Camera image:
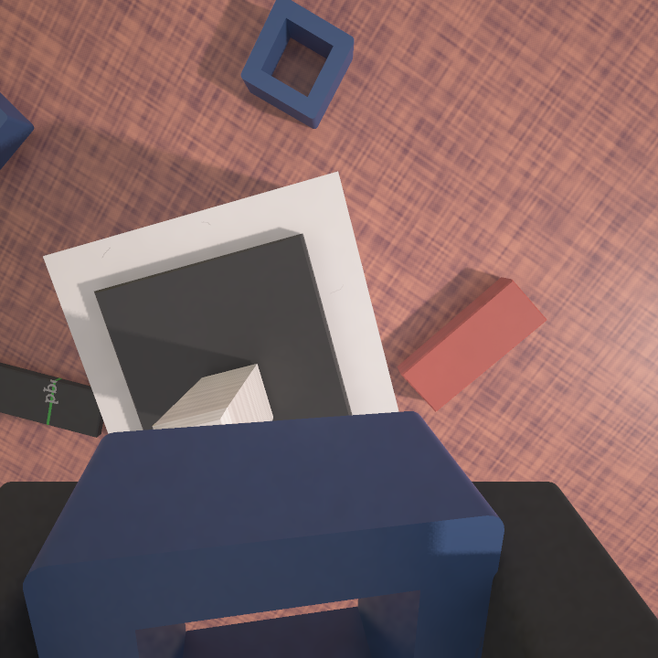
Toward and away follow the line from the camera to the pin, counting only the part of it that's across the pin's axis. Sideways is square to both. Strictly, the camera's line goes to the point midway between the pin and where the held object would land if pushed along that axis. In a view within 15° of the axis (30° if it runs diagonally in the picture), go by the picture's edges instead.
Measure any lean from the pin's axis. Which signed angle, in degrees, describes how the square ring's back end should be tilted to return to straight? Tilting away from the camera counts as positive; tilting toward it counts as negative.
-2°

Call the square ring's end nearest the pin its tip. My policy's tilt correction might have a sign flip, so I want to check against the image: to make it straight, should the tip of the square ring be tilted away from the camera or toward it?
The tip should be tilted away from the camera.

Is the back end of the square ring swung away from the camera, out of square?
Yes

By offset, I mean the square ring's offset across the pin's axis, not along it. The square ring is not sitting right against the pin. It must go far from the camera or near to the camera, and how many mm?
Far from the camera, by 12 mm.

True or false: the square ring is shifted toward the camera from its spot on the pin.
True

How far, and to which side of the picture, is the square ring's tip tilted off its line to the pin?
14° to the left

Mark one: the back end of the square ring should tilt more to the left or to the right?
left

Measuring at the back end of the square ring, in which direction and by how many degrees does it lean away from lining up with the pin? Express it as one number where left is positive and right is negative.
-14°

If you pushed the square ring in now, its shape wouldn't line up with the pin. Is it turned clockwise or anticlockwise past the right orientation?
It's turned clockwise past it.

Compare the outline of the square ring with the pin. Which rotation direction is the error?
Clockwise

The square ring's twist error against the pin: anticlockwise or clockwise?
The twist error is clockwise.

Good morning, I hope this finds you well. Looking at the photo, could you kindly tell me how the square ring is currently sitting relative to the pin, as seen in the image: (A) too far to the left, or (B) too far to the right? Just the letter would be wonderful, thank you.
B

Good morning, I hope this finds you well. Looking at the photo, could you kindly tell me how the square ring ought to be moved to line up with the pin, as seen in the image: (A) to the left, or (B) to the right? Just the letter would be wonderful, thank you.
A
